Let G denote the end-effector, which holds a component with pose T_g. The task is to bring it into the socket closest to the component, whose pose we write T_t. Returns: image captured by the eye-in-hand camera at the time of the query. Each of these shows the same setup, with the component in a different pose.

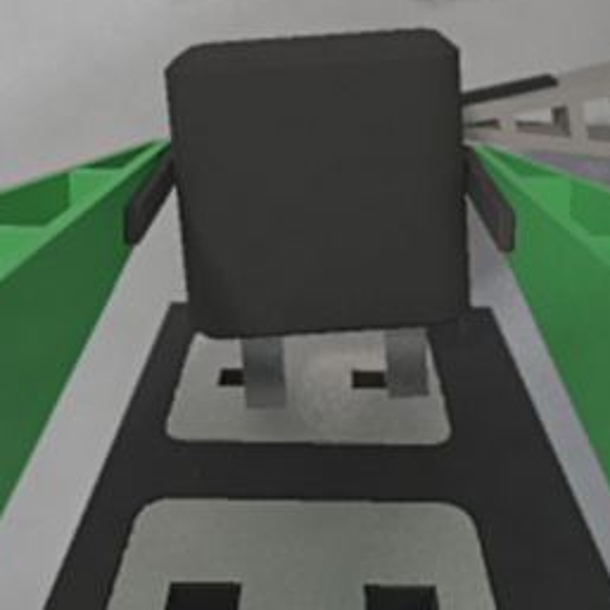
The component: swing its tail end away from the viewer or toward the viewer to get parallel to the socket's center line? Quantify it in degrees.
Toward, 1°

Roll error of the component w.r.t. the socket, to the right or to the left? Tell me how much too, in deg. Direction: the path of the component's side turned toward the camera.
0°

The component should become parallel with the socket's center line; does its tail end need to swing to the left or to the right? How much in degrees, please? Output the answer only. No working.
Right, 5°

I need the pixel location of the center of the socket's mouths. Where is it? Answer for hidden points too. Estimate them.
[309, 378]

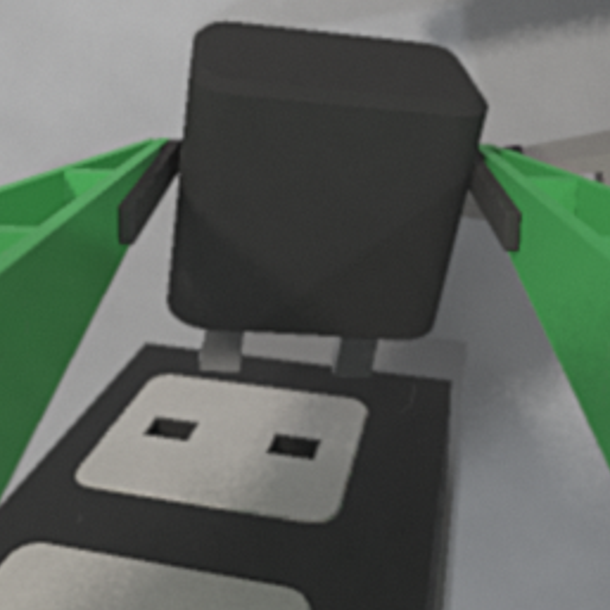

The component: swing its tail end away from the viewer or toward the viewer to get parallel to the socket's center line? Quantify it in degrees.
Away, 14°

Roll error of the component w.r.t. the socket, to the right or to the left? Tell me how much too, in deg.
Right, 19°

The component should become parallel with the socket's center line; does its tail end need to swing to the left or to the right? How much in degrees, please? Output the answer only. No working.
Left, 7°

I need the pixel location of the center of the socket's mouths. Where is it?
[231, 437]
